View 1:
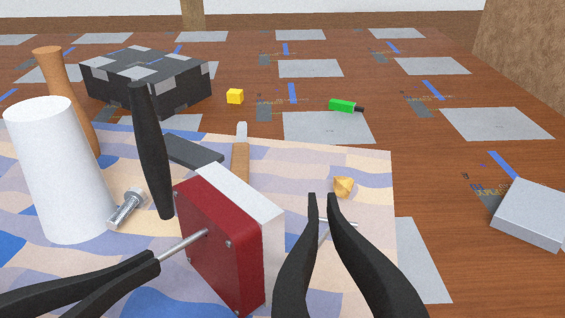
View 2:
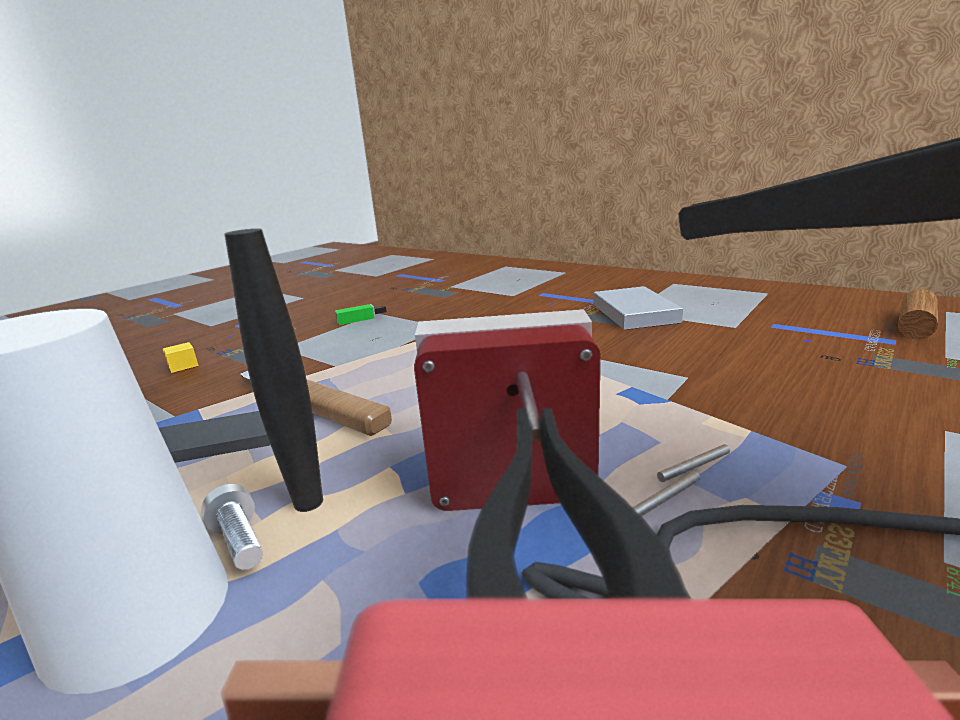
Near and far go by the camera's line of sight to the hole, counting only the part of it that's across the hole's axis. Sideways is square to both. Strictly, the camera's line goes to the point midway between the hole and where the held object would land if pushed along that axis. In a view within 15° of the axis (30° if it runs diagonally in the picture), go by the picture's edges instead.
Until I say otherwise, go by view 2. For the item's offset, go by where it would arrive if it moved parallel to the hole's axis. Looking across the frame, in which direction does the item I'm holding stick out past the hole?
To the right.

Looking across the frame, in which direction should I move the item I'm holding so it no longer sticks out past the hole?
To the left.

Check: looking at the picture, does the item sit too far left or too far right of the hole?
Too far right

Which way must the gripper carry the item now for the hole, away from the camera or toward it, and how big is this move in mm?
Away from the camera, 4.6 mm.

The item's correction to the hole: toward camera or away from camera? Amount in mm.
Away from camera, 4.6 mm.
